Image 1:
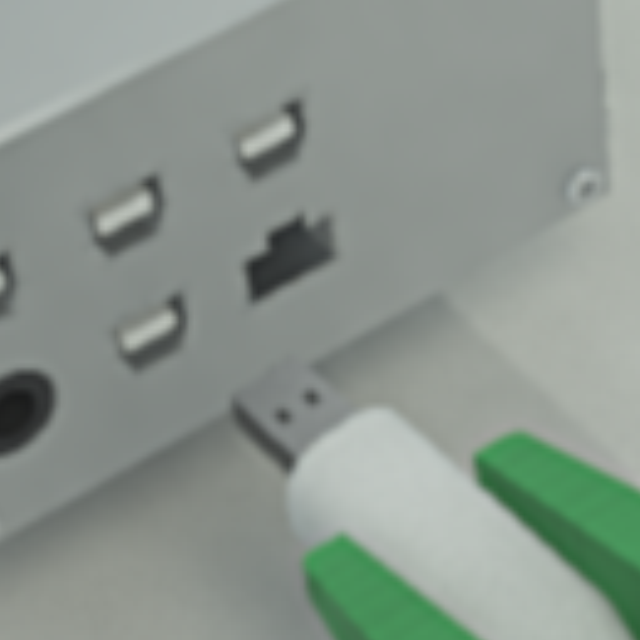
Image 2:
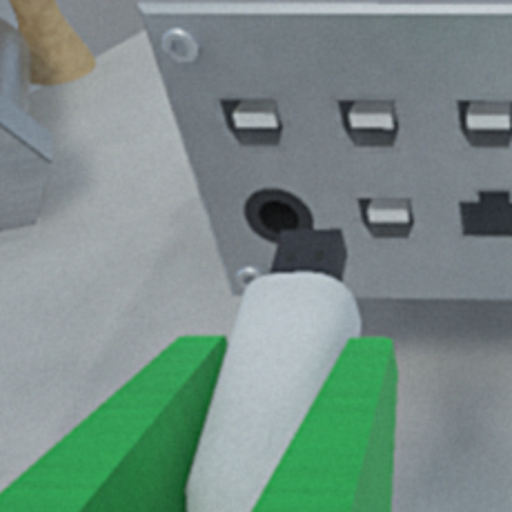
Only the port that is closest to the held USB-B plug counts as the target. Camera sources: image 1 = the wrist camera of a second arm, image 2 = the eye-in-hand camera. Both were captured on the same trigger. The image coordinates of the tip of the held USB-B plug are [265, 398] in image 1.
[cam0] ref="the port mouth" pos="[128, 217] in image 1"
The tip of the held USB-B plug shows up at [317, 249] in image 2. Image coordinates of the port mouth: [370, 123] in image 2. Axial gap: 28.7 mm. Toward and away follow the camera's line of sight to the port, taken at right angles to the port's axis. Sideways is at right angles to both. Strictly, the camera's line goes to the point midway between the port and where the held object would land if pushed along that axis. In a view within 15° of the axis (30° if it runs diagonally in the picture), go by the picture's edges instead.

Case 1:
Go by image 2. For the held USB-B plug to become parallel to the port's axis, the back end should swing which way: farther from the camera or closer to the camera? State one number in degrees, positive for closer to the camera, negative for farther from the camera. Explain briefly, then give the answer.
Leading end at [317, 249]
30 mm back along its center line: [278, 417]
If it were straight, that would be at [254, 407]
The difference has a component of 2.6 px farther from the camera
At about 5.83 px/mm, that's 2.6 / 5.83 = 0.4 mm
Its back end leans asin(0.4 / 30) = 1° that way, so its leading end points closer to the camera
=> 1

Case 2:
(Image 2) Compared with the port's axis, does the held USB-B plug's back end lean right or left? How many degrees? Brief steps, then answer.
Leading end at [317, 249]
30 mm back along its center line: [278, 417]
If it were straight, that would be at [254, 407]
The difference has a component of 26.3 px right
At about 9.13 px/mm, that's 26.3 / 9.13 = 2.9 mm
Its back end leans asin(2.9 / 30) = 6° that way, so its leading end points left
=> Right, 6°

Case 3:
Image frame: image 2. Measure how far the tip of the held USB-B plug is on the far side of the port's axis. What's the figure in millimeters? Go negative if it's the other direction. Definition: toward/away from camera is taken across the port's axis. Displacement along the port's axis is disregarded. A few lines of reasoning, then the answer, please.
Image 2: leading end at [317, 249], port at [370, 123]
Image 1: leading end at [265, 398], port at [128, 217]
Let g be the gap along the axis, d the offset away from image 2's camera, and s the offset to the right in image 2
s ≈ -0.4 mm
In image 2 it looks 18.3 mm out along the axis: 0.54 g + 0.84 d = 18.3
In image 1 it looks -2.9 mm across the axis (right is positive): -0.78 d + 0.63 s = -2.9
Solving: g = 28.6 mm, d = 3.4 mm
=> 3.4
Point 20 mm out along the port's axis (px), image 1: [229, 321]
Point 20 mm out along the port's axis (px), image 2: [341, 195]
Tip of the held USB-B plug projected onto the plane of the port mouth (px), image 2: [361, 139]
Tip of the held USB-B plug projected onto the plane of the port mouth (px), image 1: [117, 245]

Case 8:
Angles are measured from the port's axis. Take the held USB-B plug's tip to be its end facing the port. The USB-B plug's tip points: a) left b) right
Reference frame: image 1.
a
